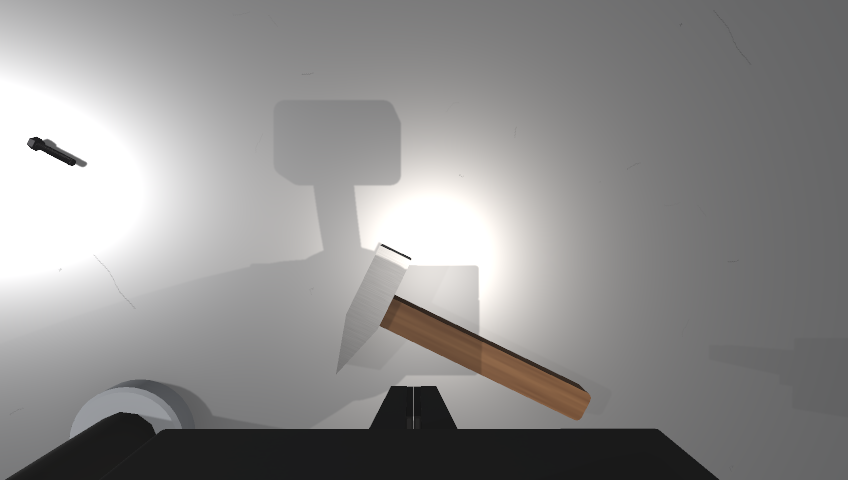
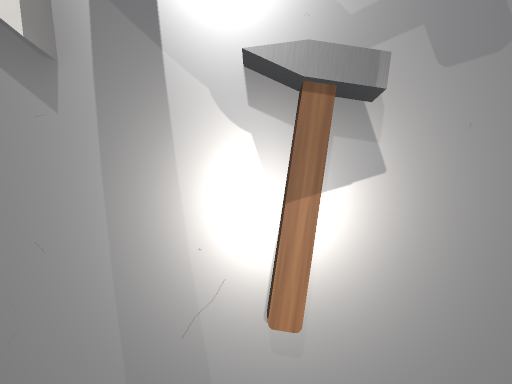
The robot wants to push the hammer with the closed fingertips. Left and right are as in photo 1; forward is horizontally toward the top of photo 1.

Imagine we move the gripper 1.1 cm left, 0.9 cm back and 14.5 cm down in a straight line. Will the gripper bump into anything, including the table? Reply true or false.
false
